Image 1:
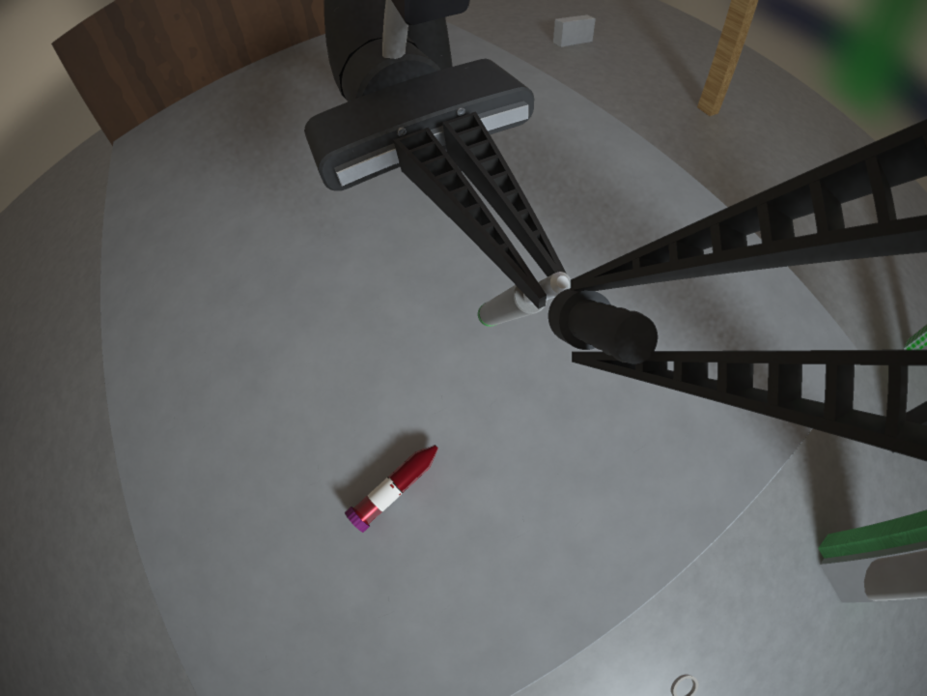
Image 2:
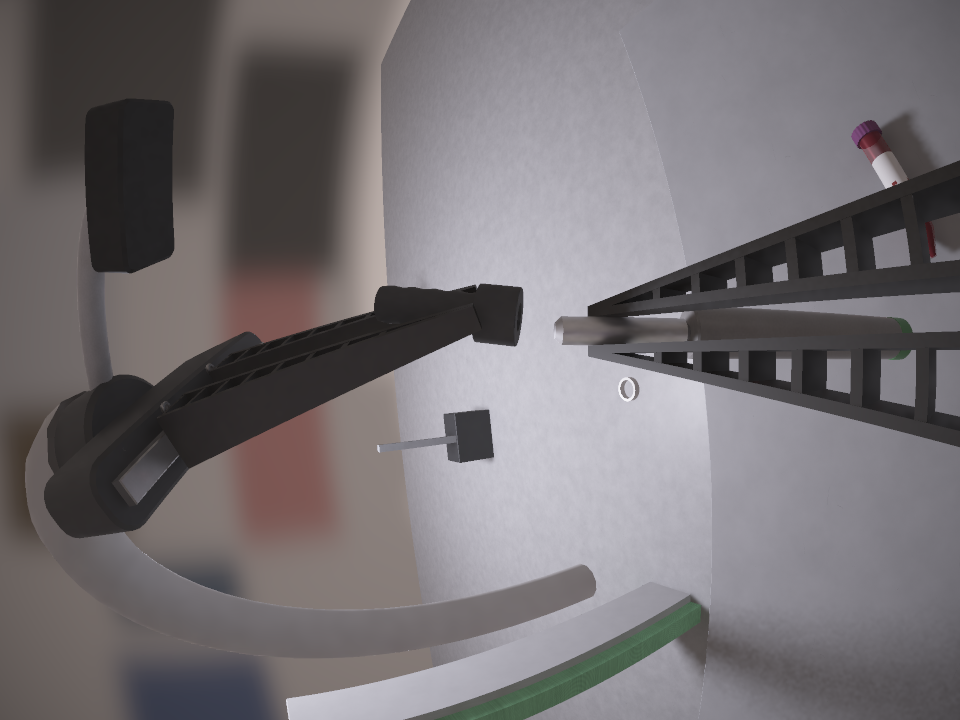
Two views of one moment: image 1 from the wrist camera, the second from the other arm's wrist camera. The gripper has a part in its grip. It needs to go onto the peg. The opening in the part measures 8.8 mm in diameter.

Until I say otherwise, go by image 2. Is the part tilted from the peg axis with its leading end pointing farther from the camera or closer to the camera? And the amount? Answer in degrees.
closer, 10°
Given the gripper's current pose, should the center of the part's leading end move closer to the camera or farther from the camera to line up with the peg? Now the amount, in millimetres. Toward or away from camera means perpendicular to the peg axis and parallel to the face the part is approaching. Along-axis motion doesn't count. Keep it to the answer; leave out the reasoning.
closer, 11.9 mm
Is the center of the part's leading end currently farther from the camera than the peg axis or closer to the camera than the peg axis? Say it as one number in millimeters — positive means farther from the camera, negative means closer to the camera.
+11.9
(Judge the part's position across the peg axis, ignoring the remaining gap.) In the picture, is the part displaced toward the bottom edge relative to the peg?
No
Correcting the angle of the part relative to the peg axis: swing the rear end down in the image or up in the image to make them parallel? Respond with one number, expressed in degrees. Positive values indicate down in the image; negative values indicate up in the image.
+6
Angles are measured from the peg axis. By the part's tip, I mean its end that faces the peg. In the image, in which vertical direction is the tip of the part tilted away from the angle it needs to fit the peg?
Down
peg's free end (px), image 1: (562, 282)
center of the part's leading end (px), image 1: (574, 315)
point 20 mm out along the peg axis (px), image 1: (584, 272)
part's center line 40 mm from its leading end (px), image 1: (626, 335)
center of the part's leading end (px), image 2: (519, 317)
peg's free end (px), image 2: (554, 330)
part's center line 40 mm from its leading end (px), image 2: (397, 305)
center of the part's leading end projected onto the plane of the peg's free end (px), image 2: (549, 317)
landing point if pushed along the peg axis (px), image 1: (564, 317)
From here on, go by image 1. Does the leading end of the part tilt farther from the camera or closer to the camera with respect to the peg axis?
farther
